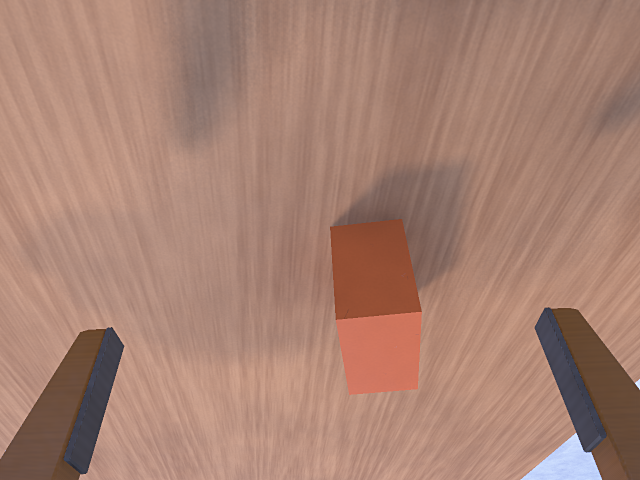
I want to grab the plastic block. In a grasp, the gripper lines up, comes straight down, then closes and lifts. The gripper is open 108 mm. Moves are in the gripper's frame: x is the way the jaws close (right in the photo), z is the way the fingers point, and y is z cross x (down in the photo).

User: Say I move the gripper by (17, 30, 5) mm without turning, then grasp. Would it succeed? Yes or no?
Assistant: No

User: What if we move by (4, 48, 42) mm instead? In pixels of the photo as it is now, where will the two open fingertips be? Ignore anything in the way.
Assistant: (198, 309) and (474, 297)

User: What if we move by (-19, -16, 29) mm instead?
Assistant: (57, 215) and (450, 197)

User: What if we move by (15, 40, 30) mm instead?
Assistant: (220, 324) and (519, 310)

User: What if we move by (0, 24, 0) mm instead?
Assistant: (147, 380) and (514, 363)
